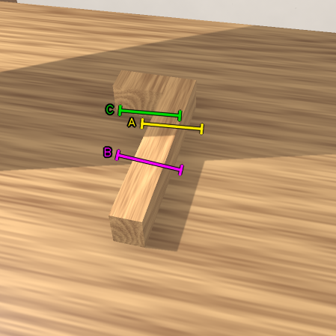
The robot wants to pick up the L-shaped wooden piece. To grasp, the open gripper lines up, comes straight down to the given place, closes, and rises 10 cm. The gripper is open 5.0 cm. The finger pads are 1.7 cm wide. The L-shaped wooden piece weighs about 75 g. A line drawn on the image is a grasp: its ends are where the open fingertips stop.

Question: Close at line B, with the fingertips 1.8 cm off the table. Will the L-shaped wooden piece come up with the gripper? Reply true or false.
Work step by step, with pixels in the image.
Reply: Open fingertips: (117, 155) and (181, 170)
Way in: clear.
The fingers overlap it by 1.1 cm from their tips.
Width at the pads: 2.2 cm
Once gripped, the pads press on it head-on.
Weight: about 75 g
Center of mass: (155, 138), 3.0 cm horizontally from the middle of where it's gripped
The pads can hold that.
Answer: true
